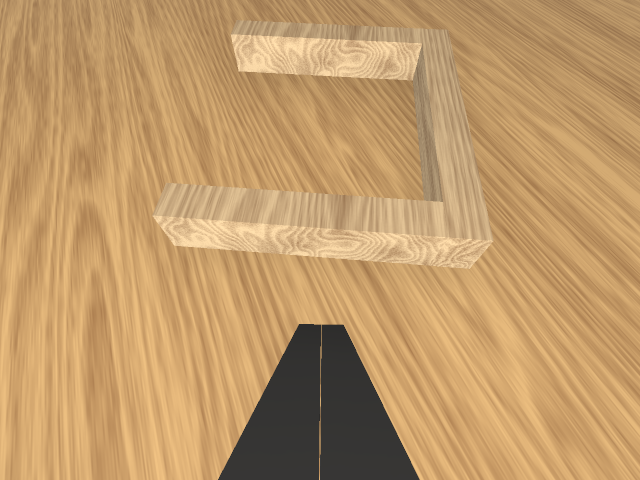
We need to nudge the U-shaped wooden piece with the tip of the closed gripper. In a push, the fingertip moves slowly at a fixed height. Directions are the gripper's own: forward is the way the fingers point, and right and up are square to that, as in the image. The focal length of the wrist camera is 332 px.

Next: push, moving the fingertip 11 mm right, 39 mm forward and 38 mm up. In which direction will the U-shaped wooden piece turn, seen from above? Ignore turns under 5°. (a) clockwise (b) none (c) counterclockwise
b

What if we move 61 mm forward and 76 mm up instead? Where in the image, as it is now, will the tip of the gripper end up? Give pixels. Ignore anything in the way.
(323, 105)
